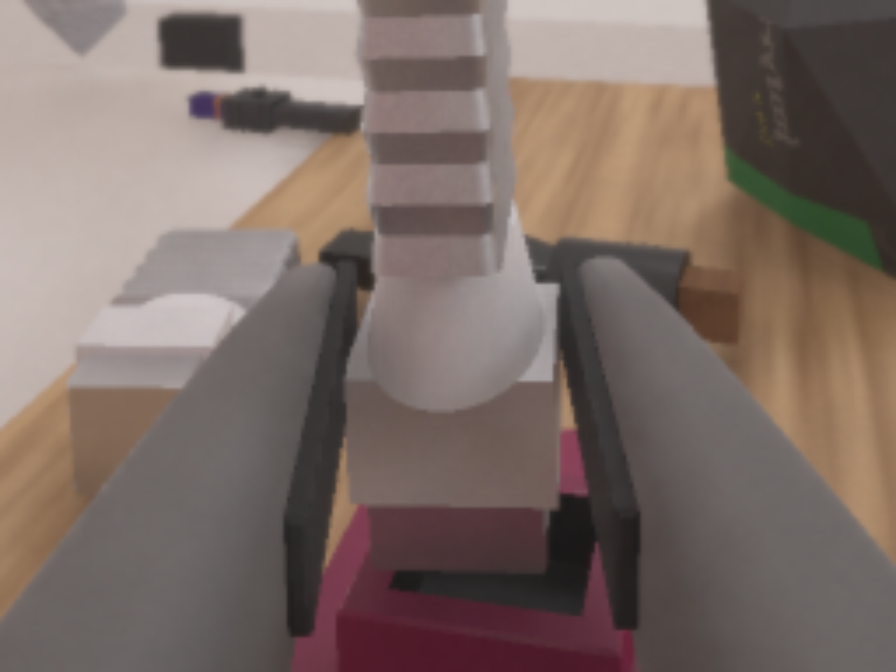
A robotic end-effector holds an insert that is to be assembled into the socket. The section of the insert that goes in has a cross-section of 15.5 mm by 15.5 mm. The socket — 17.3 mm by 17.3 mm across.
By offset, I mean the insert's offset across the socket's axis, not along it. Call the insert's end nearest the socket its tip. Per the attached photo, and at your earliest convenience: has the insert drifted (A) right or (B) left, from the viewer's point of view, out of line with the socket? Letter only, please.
B
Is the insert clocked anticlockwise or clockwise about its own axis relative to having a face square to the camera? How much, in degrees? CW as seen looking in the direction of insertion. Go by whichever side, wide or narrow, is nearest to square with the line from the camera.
Clockwise, 8 deg
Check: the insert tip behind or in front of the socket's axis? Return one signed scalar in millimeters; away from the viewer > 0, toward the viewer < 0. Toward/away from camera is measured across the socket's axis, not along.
1
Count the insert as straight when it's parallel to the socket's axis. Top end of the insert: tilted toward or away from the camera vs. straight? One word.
toward
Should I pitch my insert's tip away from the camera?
No.
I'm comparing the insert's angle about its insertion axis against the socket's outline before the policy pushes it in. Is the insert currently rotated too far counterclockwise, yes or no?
Yes.
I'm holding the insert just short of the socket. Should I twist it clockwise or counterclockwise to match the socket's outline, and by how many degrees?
Clockwise, 7 degrees.
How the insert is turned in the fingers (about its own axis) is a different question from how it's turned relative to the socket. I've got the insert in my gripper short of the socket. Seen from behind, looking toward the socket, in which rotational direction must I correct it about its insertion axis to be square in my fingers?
Counter-clockwise
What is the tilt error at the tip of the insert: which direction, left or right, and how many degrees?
Right, 2°
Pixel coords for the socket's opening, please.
[501, 540]
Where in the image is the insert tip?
[467, 518]
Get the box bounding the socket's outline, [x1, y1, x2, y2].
[387, 477, 604, 616]
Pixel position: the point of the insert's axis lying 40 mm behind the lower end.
[444, 112]
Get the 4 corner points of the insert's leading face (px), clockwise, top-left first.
[402, 469], [547, 472], [542, 574], [377, 569]
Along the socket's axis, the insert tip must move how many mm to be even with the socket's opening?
2 mm
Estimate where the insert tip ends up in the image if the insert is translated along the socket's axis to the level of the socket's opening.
[467, 535]
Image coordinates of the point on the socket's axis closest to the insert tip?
[501, 523]
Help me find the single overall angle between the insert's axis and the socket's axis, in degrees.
3 deg
